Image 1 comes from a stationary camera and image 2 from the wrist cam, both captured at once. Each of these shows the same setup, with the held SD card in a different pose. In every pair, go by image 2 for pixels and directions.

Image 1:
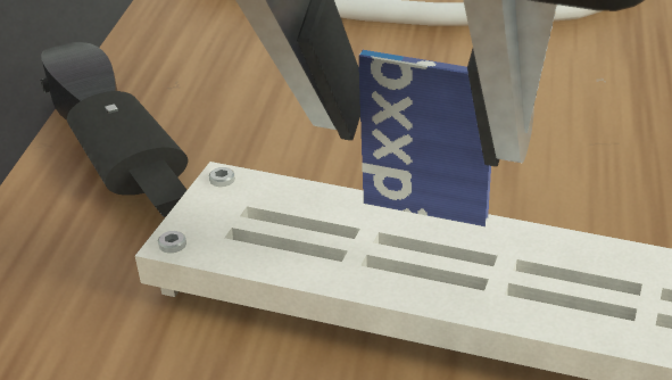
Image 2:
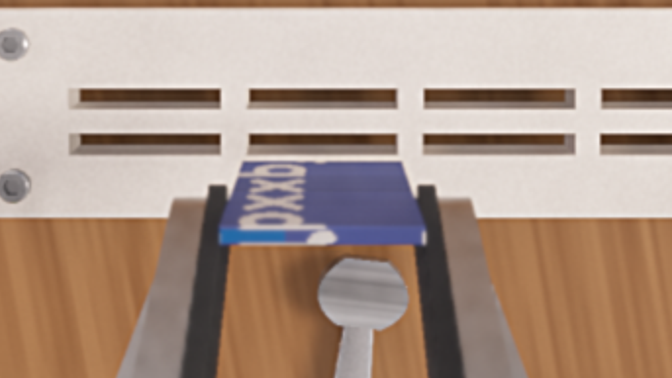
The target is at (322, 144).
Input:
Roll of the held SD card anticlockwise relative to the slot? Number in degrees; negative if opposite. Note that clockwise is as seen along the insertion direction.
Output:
0.0

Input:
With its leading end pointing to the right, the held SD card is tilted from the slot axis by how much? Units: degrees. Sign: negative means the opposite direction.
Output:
0.0

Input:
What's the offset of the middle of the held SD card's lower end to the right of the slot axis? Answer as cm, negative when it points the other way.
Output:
0.00

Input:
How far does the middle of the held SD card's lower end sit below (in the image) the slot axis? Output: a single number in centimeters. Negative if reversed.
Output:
0.00

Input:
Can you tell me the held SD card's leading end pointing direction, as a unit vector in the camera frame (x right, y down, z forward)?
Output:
[0.00, -0.04, 1.00]

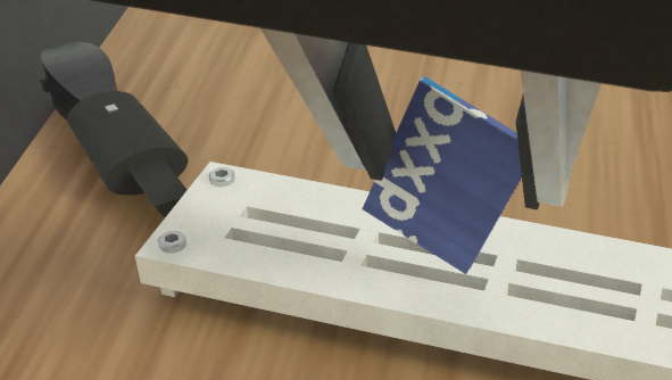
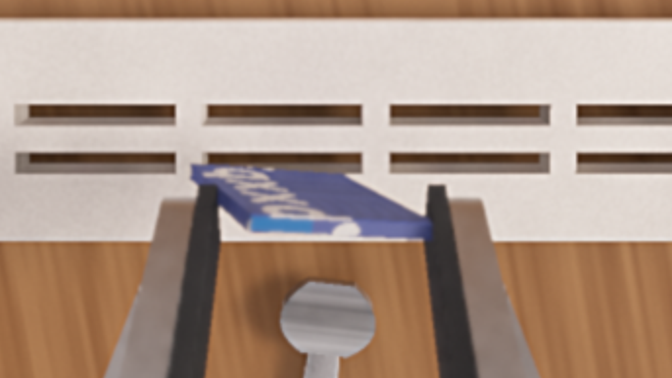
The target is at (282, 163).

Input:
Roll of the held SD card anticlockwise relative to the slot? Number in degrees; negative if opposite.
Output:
-8.3

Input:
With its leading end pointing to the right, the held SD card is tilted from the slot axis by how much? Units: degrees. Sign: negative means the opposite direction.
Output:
-20.3

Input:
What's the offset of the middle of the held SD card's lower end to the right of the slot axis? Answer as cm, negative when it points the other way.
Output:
-0.19

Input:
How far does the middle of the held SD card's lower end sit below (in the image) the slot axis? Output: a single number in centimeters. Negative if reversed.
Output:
-0.01

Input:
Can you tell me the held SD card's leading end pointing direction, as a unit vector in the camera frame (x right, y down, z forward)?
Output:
[-0.35, 0.02, 0.94]

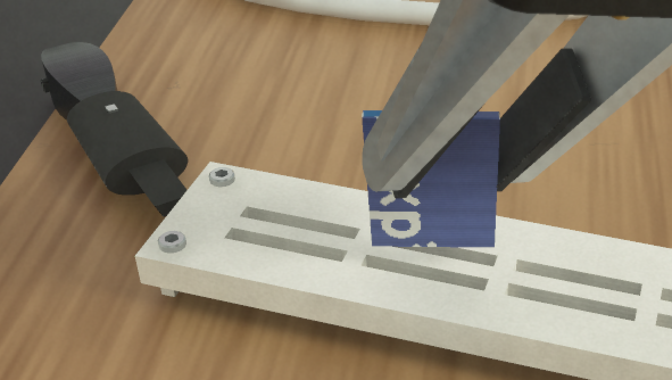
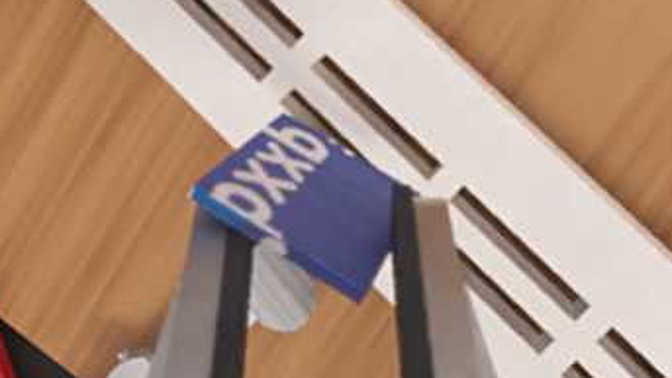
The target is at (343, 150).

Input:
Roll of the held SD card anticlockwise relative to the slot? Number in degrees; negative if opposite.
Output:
14.6

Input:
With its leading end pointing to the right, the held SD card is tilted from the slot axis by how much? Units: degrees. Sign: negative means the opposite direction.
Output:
4.1

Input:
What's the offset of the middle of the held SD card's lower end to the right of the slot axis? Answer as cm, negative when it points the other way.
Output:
0.21

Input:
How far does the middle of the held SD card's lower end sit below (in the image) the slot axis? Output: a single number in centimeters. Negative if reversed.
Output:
-0.05

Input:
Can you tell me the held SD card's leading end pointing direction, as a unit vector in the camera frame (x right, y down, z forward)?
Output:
[0.29, -0.12, 0.95]

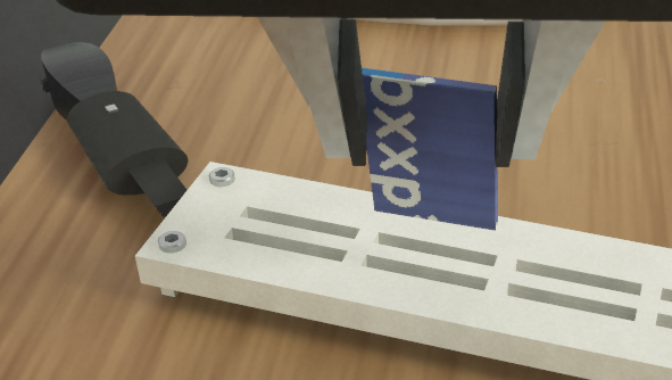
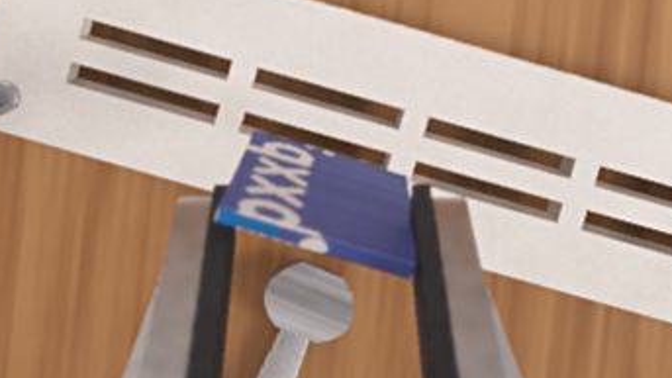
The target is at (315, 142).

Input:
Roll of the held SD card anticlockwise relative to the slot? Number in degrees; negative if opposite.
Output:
-0.1

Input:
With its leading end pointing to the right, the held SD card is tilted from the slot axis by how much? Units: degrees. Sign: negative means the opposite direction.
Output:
3.8

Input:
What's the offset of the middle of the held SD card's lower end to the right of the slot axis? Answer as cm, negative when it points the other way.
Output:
0.20

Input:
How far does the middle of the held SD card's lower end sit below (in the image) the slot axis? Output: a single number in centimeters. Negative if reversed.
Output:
-0.03

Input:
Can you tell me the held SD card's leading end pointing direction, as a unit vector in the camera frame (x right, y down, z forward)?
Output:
[0.06, -0.10, 0.99]

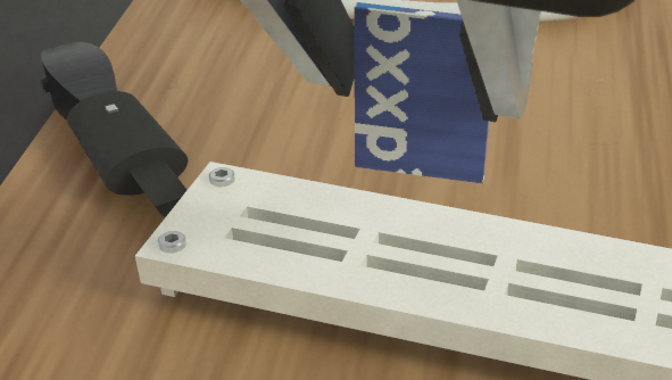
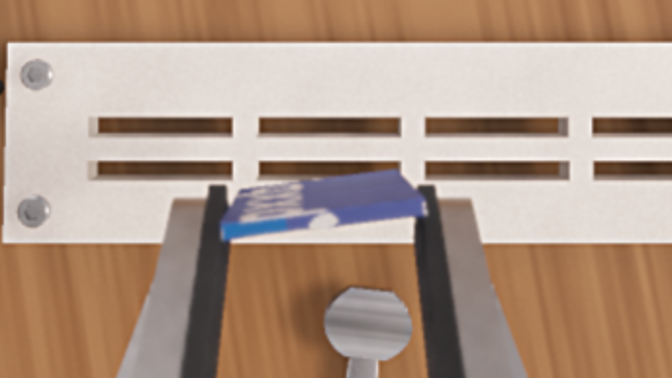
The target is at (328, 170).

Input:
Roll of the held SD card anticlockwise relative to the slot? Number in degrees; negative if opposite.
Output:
6.8

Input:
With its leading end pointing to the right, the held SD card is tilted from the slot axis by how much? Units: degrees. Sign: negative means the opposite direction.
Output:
-1.0

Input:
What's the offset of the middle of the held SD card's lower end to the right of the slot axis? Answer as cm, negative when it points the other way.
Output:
-0.15

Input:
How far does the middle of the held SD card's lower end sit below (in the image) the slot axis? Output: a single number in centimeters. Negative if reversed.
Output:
-0.10

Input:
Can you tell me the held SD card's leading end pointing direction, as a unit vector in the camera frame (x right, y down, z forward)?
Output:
[-0.02, 0.11, 0.99]

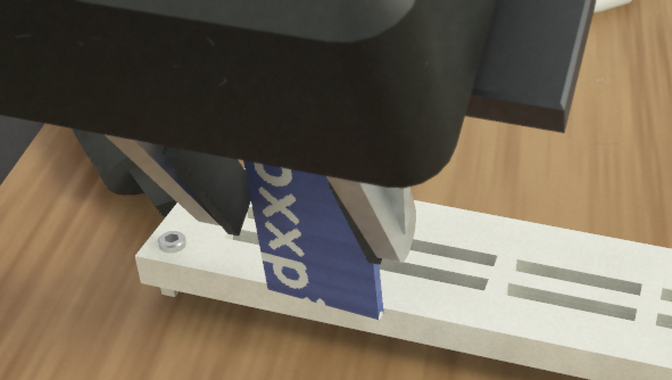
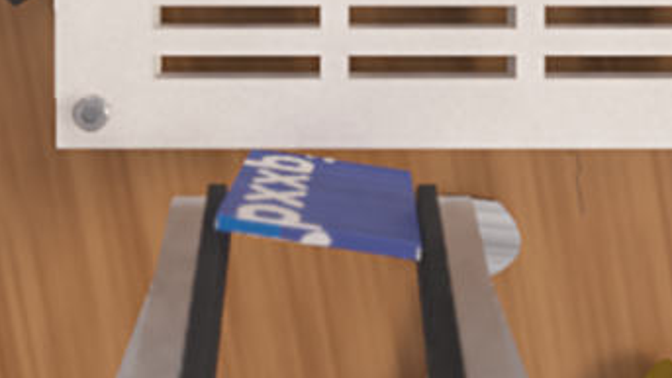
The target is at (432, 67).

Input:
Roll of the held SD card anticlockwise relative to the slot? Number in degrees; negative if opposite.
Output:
-7.7

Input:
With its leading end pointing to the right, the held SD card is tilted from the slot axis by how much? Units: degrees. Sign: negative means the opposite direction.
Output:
3.3

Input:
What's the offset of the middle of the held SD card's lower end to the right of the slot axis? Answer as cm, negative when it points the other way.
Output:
-1.54

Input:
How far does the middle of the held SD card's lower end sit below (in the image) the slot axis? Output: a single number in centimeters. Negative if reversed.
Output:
1.48

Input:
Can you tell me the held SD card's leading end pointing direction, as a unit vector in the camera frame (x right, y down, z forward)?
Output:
[0.06, -0.05, 1.00]
